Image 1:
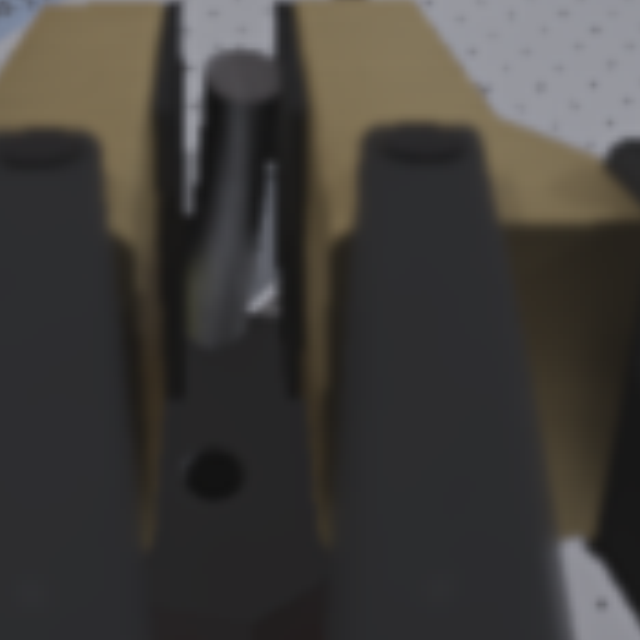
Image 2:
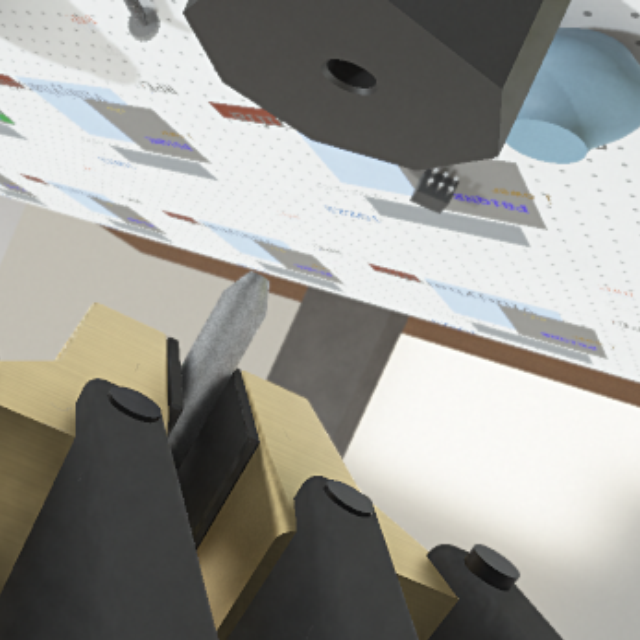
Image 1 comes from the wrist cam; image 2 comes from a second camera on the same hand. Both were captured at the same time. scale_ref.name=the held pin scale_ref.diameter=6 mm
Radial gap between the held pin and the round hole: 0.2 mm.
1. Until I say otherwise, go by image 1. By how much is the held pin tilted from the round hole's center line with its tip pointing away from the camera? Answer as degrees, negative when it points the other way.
-0.3
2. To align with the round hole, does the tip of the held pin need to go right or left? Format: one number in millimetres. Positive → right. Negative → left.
-0.3
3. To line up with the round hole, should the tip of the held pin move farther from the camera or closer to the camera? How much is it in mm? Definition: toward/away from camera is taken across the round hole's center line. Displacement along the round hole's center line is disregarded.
farther, 1.6 mm
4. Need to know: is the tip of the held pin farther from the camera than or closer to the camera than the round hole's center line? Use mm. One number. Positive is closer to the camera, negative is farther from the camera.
1.6
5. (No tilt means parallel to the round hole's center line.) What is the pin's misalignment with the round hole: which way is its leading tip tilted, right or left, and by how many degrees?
Left, 5.5 degrees
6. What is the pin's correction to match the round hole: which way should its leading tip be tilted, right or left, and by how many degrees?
Right, 5.5 degrees
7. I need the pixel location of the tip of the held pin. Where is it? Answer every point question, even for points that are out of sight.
(211, 341)
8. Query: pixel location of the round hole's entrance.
(213, 472)
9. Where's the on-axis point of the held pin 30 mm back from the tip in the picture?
(241, 94)
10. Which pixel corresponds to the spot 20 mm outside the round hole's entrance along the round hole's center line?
(209, 366)
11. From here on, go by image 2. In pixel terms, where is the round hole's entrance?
(349, 77)
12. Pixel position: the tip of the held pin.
(259, 276)
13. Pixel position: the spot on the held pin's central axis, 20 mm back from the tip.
(177, 422)
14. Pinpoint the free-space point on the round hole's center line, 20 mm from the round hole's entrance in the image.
(279, 232)
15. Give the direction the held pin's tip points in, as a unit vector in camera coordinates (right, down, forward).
[0.49, -0.87, -0.05]
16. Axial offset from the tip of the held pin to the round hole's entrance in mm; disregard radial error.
26.1 mm
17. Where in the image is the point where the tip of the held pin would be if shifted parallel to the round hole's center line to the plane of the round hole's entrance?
(351, 71)
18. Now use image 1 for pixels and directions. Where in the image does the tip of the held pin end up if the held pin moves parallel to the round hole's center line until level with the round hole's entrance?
(217, 484)
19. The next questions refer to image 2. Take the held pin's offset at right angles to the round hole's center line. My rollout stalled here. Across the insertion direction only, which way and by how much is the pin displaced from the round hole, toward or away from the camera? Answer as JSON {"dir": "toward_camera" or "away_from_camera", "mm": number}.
{"dir": "toward_camera", "mm": 1.6}
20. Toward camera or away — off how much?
1.6 mm toward the camera.
